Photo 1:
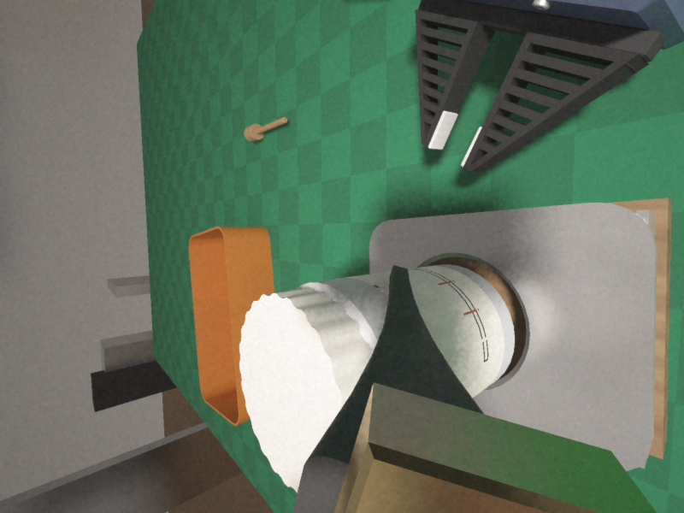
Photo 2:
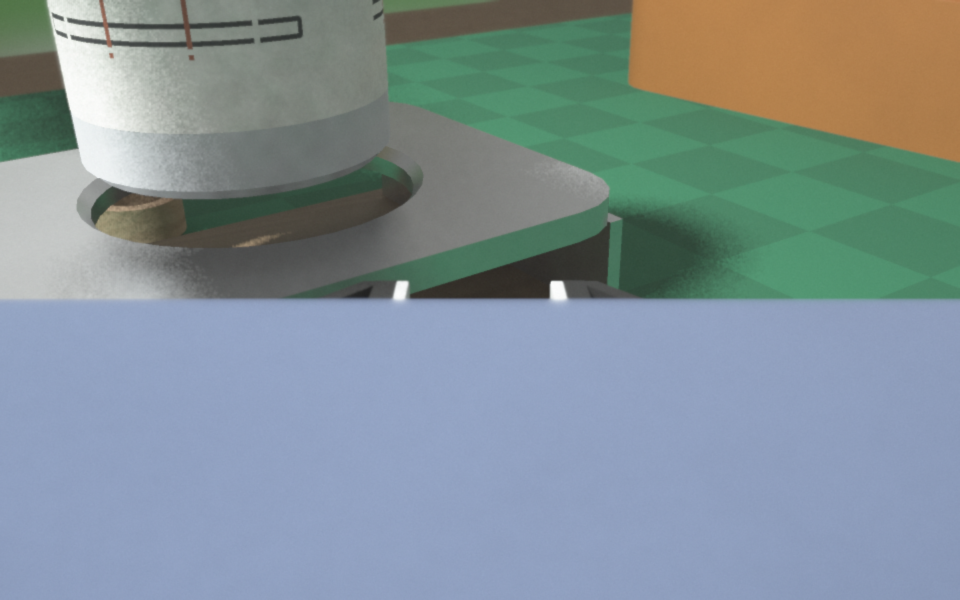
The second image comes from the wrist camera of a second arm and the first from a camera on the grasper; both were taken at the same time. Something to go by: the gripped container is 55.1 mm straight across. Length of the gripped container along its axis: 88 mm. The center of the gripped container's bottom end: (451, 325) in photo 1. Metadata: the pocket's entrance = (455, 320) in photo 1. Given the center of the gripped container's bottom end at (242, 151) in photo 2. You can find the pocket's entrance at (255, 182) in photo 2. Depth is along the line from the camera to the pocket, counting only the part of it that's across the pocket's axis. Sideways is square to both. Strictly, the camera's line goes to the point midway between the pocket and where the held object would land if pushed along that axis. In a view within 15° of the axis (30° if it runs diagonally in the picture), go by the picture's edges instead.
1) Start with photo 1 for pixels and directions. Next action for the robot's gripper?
It's lined up and straight, so guide it straight in.
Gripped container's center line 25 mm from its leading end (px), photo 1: (418, 337)
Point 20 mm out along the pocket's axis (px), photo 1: (430, 329)
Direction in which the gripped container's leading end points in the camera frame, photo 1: [0.75, -0.06, 0.66]
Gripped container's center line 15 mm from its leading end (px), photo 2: (231, 70)
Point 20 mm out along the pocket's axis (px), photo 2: (242, 76)
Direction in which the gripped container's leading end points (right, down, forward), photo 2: [0.01, 0.90, 0.44]
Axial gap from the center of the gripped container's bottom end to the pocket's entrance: 6.1 mm
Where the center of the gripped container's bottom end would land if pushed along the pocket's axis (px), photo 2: (246, 182)
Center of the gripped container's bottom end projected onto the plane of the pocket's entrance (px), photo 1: (458, 322)
